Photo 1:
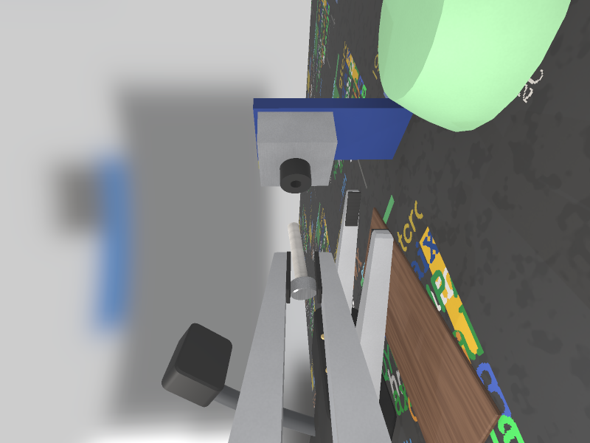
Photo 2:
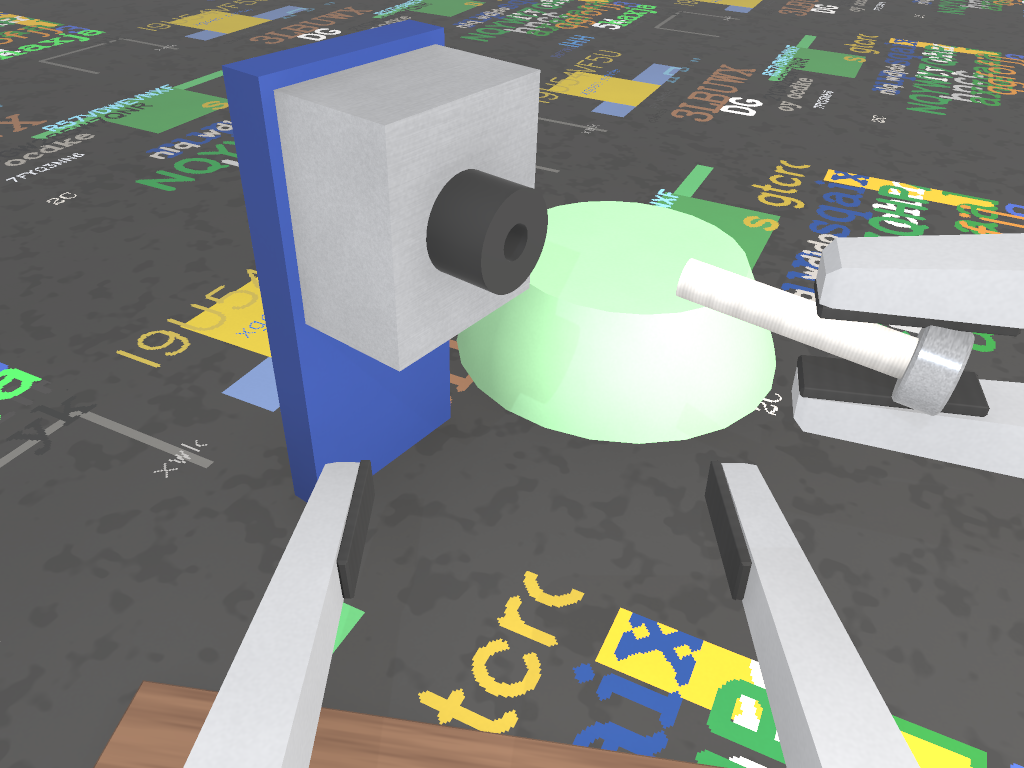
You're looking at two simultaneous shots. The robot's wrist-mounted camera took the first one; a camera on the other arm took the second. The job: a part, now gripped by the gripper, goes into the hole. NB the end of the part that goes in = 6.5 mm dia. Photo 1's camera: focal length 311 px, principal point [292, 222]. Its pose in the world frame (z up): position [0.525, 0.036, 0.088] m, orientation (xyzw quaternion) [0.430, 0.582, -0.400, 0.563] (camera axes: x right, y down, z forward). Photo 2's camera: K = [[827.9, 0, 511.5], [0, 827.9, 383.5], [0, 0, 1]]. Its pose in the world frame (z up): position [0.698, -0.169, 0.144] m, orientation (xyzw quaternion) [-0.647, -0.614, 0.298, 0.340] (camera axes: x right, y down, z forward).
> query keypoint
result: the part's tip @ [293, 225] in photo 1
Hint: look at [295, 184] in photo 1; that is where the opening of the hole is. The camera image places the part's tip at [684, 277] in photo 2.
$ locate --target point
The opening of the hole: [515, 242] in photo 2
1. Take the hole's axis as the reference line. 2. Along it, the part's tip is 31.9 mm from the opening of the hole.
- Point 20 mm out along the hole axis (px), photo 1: [297, 210]
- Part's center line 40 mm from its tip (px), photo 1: [303, 290]
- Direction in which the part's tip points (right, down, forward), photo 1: [-0.13, -0.78, 0.61]
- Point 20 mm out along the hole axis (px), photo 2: [610, 277]
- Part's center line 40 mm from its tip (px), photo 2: [939, 370]
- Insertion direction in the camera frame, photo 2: [-0.80, -0.38, 0.47]
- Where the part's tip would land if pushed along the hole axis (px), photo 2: [526, 221]
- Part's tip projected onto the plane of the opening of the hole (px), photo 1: [291, 181]
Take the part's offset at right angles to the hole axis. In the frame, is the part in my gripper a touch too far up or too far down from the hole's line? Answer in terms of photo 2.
up
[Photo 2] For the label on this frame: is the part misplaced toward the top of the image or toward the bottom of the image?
Top
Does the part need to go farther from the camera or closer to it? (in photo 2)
Closer to the camera, by 0.9 mm.
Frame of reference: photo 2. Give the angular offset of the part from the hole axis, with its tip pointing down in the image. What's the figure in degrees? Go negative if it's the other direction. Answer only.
0
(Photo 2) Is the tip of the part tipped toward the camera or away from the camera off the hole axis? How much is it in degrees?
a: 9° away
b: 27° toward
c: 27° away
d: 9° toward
d
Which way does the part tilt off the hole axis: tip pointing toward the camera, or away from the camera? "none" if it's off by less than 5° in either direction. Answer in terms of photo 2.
Toward
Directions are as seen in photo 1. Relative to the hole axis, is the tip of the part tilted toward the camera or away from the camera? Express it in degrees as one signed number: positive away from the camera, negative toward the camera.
7
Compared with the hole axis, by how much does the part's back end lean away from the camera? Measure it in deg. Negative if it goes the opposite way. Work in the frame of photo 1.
-7
